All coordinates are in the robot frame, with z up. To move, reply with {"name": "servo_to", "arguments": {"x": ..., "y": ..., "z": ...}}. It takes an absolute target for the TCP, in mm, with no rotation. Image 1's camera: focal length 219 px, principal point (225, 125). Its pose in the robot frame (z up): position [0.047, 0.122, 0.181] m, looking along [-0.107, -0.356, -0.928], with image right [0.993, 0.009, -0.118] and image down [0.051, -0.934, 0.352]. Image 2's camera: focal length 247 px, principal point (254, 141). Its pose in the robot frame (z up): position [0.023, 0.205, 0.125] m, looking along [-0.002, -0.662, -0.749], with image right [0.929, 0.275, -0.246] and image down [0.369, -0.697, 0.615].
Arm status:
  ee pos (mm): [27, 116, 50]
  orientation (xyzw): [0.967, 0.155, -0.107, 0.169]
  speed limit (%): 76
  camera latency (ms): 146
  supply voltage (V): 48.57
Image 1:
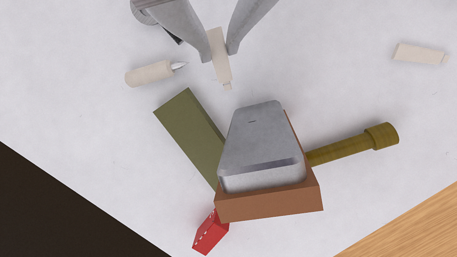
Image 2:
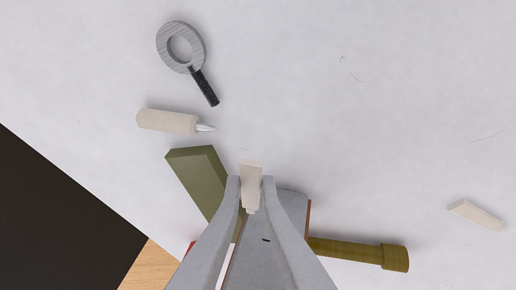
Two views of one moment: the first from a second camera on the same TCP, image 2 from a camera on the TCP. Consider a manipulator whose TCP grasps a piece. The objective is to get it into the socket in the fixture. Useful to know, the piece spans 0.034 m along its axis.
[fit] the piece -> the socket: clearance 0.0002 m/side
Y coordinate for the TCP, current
116 mm
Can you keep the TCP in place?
{"name": "servo_to", "arguments": {"x": 27, "y": 116, "z": 50}}
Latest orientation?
[0.967, 0.155, -0.107, 0.169]
